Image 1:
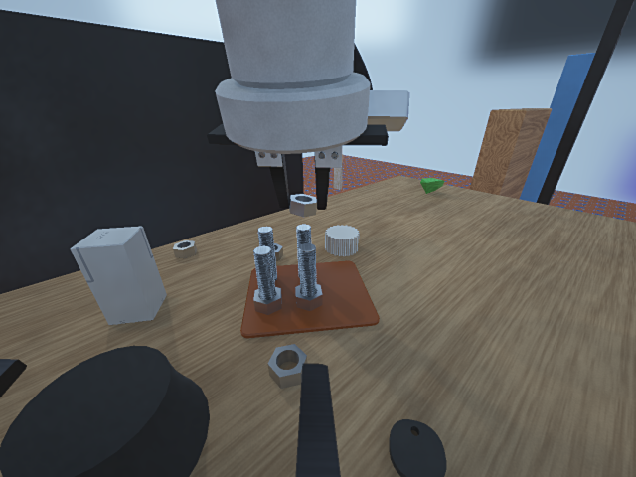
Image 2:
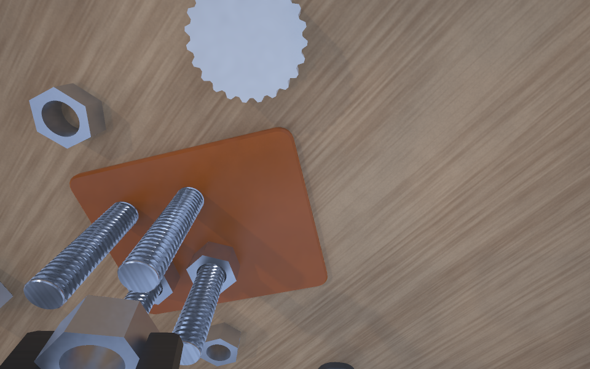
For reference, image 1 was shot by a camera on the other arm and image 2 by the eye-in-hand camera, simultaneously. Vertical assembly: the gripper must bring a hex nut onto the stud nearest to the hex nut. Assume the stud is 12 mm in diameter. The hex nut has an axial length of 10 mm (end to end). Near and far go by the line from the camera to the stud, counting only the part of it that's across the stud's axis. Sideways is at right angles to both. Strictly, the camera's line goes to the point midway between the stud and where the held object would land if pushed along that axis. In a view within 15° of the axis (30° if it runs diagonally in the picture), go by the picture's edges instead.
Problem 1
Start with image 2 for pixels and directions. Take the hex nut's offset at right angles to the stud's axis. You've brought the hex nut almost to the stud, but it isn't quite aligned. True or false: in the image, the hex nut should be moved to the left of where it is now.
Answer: True
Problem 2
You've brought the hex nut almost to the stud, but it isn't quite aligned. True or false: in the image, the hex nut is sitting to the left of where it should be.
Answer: False
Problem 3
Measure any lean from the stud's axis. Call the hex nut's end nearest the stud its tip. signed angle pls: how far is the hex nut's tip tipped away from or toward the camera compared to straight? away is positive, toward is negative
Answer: +4°
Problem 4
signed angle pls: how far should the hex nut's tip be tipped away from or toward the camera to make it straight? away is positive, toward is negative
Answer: -4°
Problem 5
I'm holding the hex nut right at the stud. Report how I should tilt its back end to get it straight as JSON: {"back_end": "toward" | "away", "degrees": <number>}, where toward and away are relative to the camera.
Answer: {"back_end": "away", "degrees": 4}
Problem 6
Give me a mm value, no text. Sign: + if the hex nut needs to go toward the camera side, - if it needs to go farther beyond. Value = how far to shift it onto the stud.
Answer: 1.9
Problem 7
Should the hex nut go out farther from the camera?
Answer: No
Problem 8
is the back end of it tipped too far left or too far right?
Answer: right
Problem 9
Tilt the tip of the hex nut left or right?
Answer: Right
